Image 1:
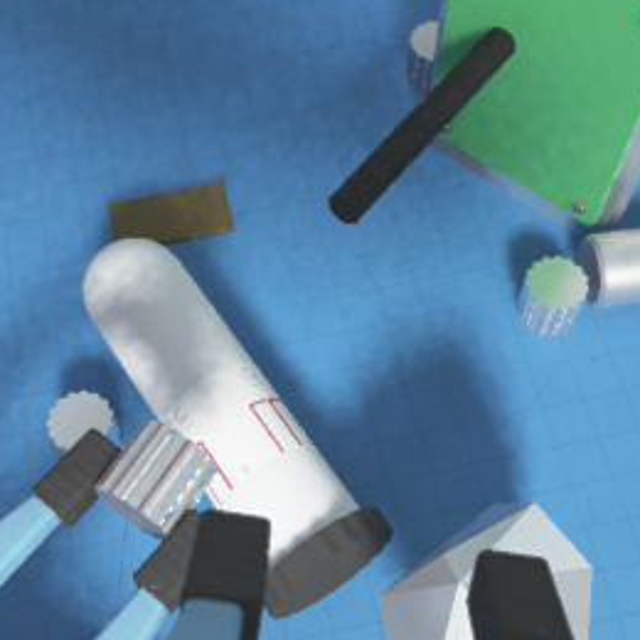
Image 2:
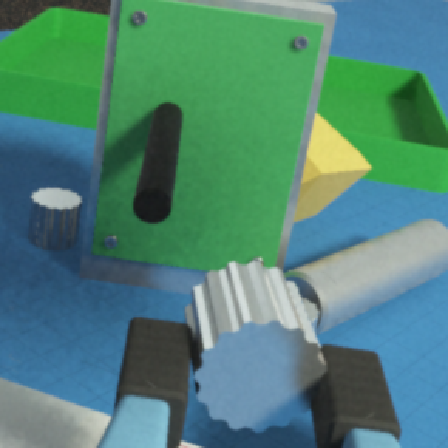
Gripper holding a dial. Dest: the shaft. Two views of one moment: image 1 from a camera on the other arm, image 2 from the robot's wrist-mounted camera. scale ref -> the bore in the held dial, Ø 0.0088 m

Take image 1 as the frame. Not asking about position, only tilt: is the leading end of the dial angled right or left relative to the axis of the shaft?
left
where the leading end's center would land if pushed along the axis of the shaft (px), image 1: [402, 205]
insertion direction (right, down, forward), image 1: [0.63, -0.70, 0.35]
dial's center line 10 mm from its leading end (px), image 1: [148, 491]
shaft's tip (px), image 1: [340, 212]
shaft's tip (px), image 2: [151, 207]
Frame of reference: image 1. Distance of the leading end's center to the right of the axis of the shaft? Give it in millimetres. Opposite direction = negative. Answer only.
8.6
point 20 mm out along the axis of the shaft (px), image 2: [144, 249]
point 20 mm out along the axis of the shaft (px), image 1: [284, 272]
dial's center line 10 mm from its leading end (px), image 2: [254, 353]
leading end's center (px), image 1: [181, 447]
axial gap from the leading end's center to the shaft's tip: 67.8 mm
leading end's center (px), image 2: [243, 313]
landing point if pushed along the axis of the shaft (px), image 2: [235, 146]
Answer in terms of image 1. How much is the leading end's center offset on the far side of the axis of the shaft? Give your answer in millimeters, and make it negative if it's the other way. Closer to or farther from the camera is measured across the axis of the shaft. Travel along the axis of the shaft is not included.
-21.0
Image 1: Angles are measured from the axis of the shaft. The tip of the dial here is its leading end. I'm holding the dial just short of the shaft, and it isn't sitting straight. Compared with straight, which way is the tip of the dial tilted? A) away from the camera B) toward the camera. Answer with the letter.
A
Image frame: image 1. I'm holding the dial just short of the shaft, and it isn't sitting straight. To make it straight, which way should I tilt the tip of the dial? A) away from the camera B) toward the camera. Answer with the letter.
B
